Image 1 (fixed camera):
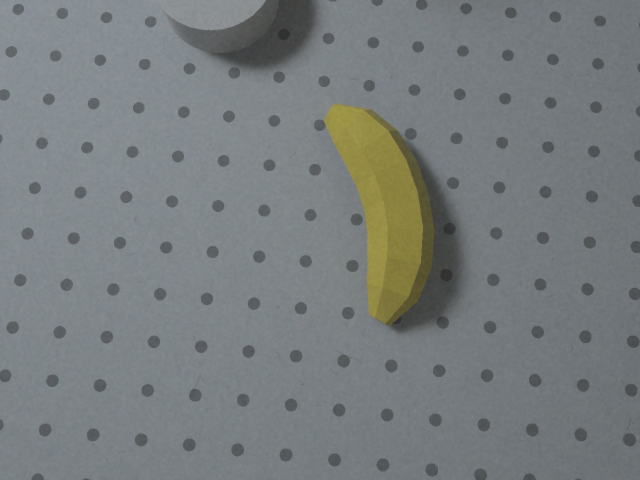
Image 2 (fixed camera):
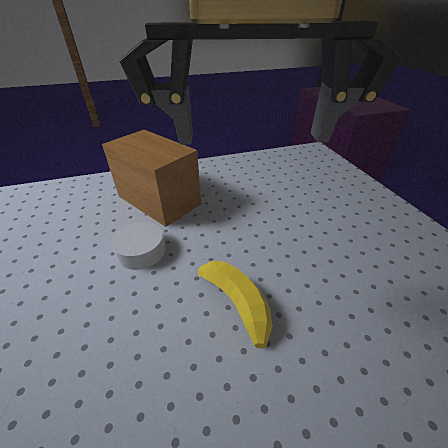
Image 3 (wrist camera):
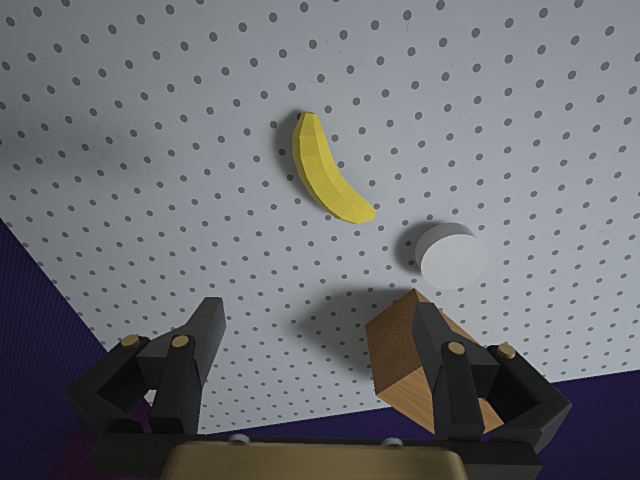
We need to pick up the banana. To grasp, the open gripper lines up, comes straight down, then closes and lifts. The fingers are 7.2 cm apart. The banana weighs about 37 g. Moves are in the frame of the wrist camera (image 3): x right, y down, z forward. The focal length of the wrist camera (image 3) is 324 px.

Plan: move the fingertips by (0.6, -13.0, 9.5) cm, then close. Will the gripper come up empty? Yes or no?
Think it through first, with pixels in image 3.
Open fingertips: (274, 88) and (381, 90)
Their height above the table: 0.9 cm
Way in: clear.
Between the pads: nothing. They close 0.9 cm to the side of it.
Answer: Yes
